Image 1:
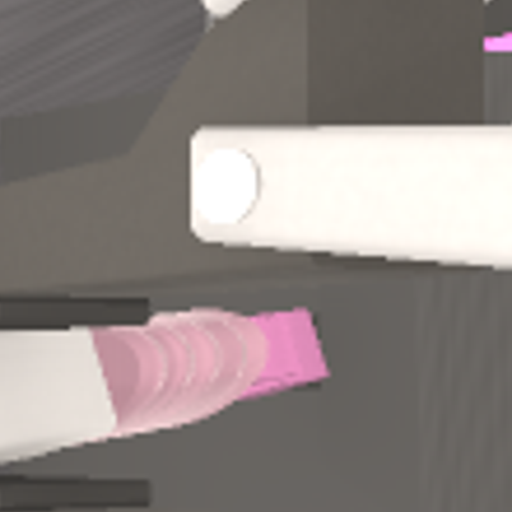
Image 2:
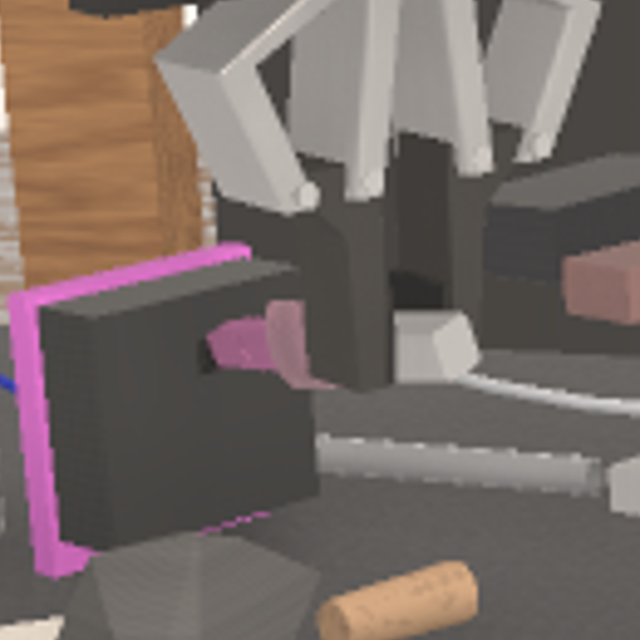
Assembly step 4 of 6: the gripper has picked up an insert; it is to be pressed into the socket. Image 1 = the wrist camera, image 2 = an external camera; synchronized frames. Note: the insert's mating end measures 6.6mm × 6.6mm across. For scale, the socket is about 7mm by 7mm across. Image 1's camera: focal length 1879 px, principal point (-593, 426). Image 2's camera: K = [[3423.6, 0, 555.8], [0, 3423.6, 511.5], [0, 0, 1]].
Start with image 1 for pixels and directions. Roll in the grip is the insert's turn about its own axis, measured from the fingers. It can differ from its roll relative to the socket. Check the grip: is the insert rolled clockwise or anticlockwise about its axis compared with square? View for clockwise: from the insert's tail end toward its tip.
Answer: Anticlockwise
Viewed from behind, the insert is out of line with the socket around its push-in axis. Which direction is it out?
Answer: Counterclockwise
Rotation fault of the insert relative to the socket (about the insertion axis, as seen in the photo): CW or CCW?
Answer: CCW
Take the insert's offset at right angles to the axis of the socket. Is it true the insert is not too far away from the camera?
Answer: Yes
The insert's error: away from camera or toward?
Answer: Toward the camera.
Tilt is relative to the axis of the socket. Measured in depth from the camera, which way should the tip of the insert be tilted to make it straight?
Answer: Toward the camera
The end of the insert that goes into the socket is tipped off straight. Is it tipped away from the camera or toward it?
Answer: away
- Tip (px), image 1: (287, 352)
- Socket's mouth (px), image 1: (286, 352)
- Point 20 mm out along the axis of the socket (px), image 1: (147, 360)
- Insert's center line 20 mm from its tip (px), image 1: (165, 371)
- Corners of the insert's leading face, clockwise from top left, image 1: (245, 329), (309, 308), (330, 376), (266, 395)
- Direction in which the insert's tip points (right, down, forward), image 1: [0.81, -0.11, 0.58]
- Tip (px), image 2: (222, 343)
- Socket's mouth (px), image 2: (211, 355)
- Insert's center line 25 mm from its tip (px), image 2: (308, 344)
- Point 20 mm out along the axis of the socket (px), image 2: (276, 368)
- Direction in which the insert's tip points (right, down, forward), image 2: [-0.73, -0.05, 0.68]
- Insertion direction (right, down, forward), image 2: [-0.70, -0.16, 0.70]
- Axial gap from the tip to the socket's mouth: 4.1 mm
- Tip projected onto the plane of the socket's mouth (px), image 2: (209, 340)
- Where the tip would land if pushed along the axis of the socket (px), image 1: (314, 350)
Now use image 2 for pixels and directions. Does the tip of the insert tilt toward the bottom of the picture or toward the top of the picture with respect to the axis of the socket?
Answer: Down
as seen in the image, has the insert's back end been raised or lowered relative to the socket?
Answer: it's been raised.
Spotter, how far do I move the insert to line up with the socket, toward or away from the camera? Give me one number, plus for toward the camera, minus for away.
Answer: -1.1 mm
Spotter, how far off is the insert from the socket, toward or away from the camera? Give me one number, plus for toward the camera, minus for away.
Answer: +1.1 mm
